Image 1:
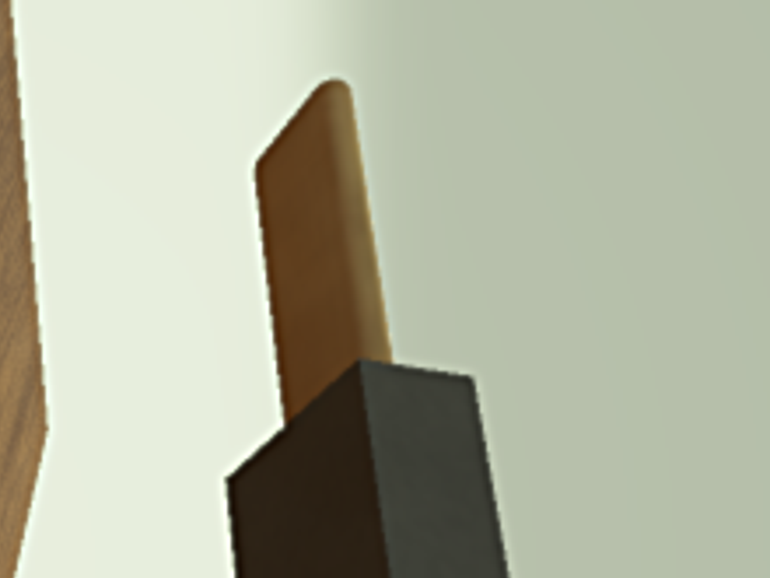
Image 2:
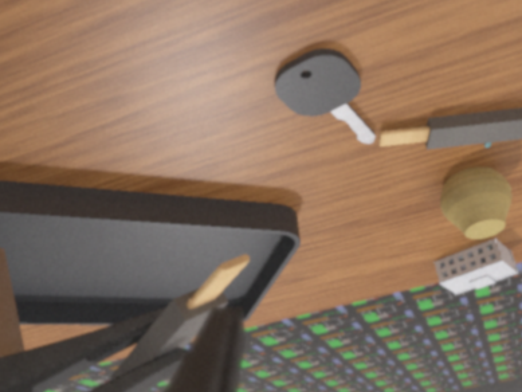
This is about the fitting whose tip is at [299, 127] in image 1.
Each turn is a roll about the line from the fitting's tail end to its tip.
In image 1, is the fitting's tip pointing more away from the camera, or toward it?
Away
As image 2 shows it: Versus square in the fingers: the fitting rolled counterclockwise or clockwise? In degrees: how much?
Counterclockwise, 13.5°
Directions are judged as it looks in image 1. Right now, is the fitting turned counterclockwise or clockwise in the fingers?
Clockwise
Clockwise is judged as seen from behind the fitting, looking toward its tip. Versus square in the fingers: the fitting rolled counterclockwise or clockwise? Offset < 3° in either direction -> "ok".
Clockwise
